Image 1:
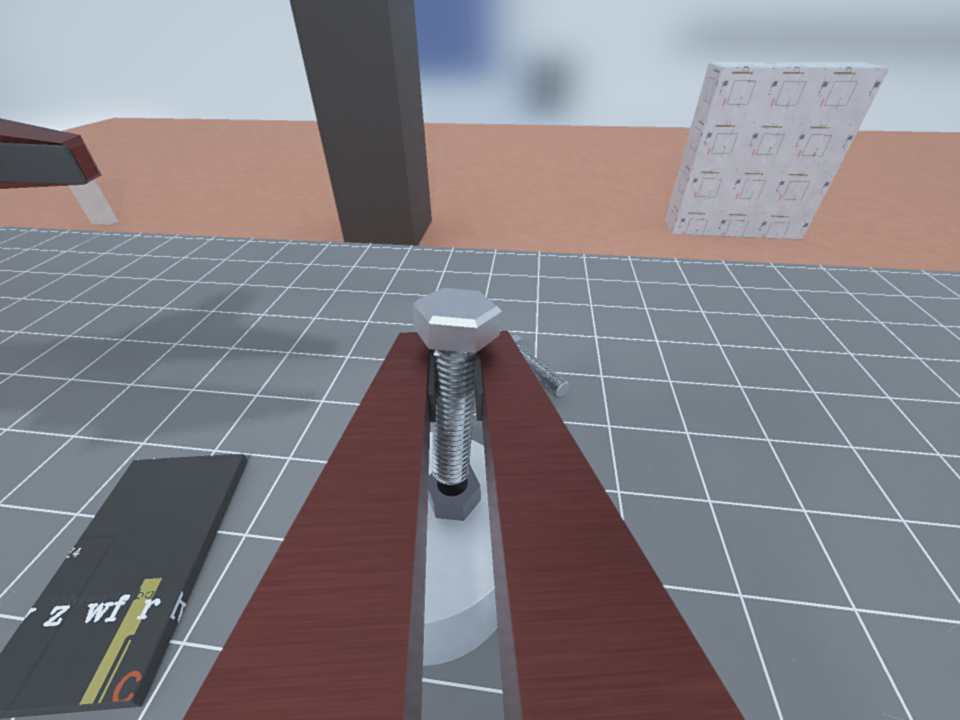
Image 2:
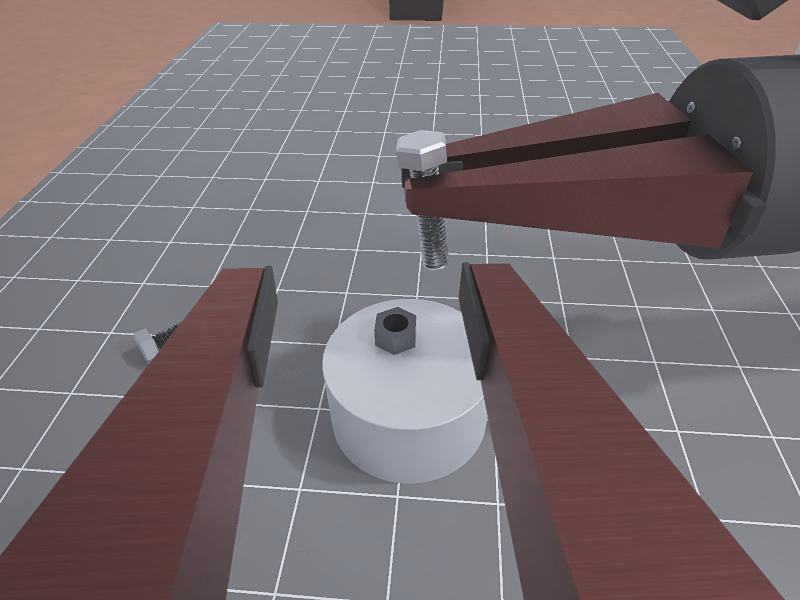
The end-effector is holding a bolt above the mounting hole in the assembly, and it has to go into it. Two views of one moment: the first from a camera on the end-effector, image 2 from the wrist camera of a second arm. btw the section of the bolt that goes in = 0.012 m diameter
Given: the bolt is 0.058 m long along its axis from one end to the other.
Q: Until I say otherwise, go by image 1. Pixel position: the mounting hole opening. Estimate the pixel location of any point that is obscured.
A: (452, 482)

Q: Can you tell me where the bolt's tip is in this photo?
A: (450, 470)

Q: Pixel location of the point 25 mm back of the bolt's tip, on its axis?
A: (453, 409)

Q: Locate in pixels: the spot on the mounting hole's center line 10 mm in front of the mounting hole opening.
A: (451, 467)

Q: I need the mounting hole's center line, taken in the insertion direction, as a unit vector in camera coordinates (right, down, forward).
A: [0.01, 0.77, 0.64]

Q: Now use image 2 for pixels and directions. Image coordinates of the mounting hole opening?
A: (395, 322)

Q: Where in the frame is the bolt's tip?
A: (435, 263)

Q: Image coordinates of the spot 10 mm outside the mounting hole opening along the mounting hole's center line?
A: (395, 307)

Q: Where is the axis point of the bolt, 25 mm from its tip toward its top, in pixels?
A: (429, 214)

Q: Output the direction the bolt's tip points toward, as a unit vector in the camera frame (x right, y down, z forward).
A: [0.14, 0.77, 0.62]

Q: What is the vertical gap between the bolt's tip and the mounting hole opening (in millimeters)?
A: 34.7

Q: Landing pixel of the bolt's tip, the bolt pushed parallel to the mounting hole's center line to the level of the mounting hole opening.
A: (433, 318)

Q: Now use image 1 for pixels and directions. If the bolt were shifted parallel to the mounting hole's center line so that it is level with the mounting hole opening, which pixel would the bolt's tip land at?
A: (455, 527)

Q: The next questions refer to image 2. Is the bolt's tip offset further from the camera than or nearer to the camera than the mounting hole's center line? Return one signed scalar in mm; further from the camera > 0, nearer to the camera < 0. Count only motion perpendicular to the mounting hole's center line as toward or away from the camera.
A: +3.2

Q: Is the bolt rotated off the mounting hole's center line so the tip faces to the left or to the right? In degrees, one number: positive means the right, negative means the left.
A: +7.3

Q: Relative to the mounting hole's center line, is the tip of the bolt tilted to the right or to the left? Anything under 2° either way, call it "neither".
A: right

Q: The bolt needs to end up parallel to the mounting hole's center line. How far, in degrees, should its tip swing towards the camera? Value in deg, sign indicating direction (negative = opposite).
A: -3.9

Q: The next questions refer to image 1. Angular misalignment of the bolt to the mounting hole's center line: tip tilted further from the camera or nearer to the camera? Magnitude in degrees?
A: 6.5° nearer

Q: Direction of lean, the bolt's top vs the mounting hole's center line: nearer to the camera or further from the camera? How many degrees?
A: 6.5° further
